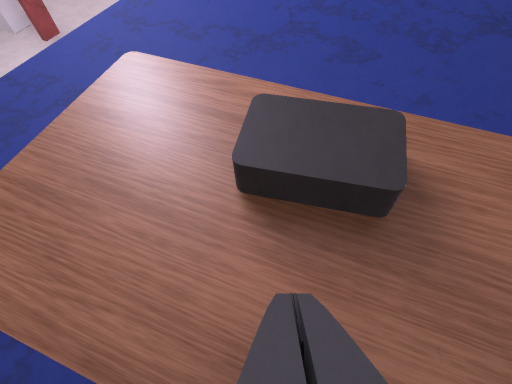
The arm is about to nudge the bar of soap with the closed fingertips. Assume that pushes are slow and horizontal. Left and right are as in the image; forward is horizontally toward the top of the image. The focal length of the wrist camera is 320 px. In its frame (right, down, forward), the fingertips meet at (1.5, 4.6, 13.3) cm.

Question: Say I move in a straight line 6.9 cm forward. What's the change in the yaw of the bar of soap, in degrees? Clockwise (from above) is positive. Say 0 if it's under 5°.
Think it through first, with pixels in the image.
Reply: The push goes from (292, 303) to (284, 171).
In the image, it goes mostly up.
The center of mass is at (318, 151).
The push's line passes left of the center of mass.
Pushing up, left of the center of mass, turns it clockwise.
Answer: 12

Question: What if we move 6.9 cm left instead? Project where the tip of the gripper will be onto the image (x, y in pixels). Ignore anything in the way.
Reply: (129, 304)

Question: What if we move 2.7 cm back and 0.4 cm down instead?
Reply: (296, 379)

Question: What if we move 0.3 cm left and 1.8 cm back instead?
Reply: (289, 351)

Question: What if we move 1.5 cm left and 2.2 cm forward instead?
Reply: (256, 253)
